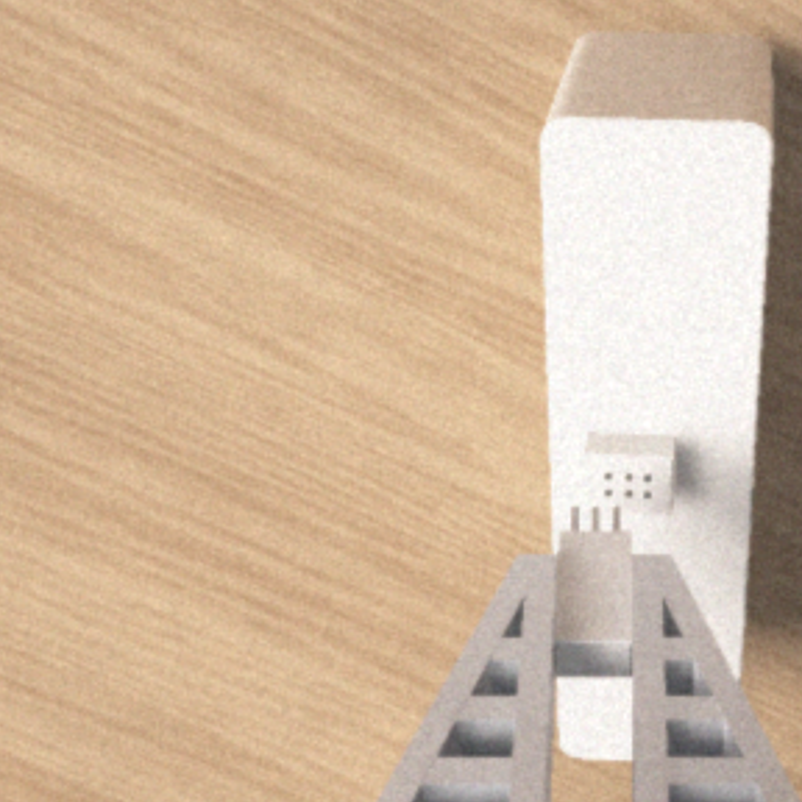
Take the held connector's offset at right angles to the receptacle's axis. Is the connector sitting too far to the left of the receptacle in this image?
Yes
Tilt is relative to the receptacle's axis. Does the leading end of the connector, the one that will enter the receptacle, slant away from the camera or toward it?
toward
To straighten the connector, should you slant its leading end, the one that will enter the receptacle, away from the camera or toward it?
away
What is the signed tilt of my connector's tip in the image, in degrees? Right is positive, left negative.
-5°
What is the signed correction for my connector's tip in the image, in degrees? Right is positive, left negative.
5°
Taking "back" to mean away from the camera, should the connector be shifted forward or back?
back
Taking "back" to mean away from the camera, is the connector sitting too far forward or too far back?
too far forward
